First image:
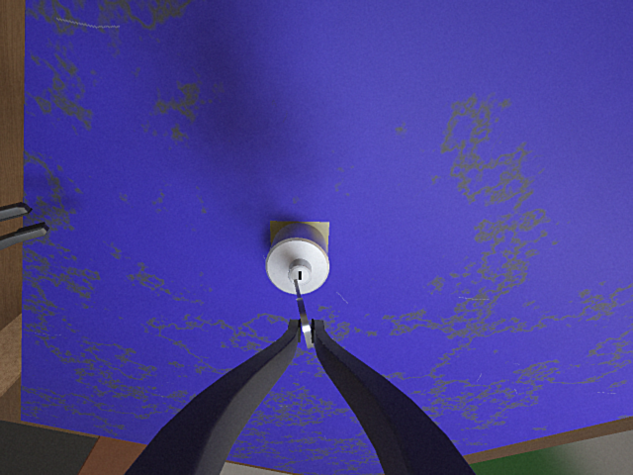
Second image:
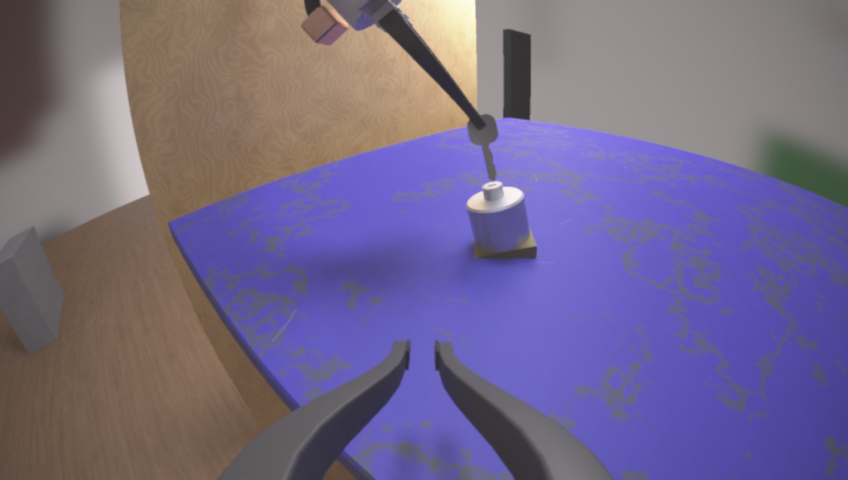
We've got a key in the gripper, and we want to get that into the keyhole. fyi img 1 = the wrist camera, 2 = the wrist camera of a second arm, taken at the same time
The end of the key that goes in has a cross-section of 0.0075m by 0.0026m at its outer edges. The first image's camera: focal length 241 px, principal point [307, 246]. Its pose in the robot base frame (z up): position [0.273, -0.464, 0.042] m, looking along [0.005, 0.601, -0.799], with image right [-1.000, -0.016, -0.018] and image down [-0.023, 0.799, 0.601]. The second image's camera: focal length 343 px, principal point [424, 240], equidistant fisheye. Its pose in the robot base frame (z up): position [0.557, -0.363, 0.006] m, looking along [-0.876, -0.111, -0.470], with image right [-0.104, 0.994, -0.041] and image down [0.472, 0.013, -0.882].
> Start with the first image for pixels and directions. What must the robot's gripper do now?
Swing the key's rear end 10° left, pivoting on its tip. Turn it 11° clockwise, as seen from its rear end. Shift the key 2.7 mm right and 2.7 mm toward the camera. Then slide it straight in.
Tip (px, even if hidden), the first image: [295, 281]
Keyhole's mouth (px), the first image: [299, 275]
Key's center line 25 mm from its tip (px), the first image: [300, 301]
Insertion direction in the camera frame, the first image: [0.01, -0.39, 0.92]
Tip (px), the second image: [494, 181]
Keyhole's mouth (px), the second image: [491, 185]
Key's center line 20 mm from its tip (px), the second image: [489, 158]
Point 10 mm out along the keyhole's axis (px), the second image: [489, 174]
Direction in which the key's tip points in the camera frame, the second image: [0.24, 0.93, 0.27]
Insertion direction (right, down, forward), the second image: [0.28, 0.86, 0.43]
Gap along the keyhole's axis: 4.2 mm
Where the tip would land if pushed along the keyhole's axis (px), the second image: [495, 185]
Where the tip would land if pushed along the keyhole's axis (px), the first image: [295, 278]
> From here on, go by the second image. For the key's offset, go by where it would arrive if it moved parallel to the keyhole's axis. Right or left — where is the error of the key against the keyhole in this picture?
Right
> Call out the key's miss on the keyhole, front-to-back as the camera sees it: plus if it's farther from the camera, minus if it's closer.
-2.9 mm
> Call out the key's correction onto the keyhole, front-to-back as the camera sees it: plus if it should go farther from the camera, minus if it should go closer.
+2.9 mm
